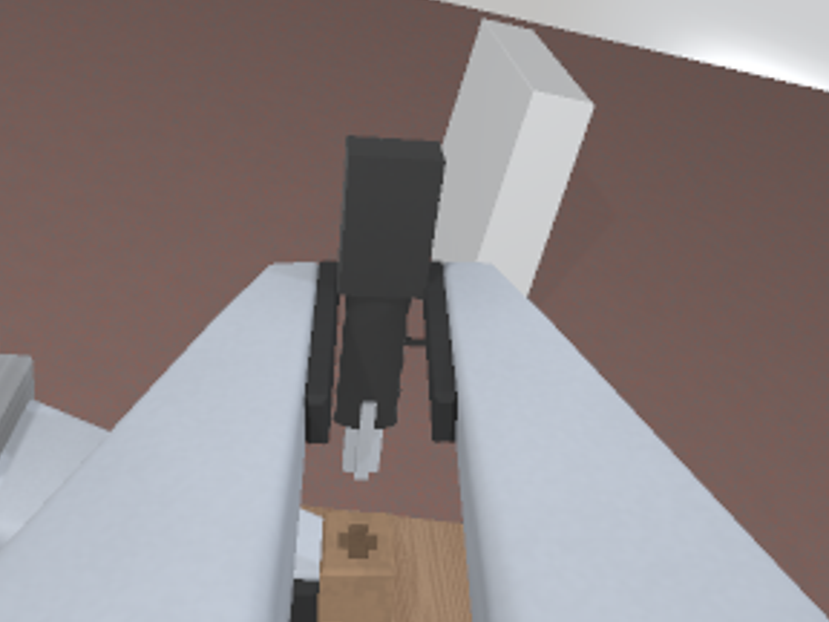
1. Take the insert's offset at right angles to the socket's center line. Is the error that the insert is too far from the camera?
No
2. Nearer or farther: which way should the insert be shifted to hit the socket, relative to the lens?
Farther
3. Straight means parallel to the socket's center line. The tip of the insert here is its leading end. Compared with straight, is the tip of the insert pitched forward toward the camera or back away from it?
The tip is pitched forward toward the camera.
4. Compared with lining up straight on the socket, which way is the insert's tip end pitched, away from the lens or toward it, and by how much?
Toward the lens, 3°
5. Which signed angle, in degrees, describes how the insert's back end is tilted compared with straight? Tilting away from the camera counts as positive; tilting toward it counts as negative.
+3°
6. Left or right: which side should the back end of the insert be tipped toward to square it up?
Left
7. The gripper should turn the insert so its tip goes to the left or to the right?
So the tip goes to the right.
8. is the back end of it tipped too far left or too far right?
right
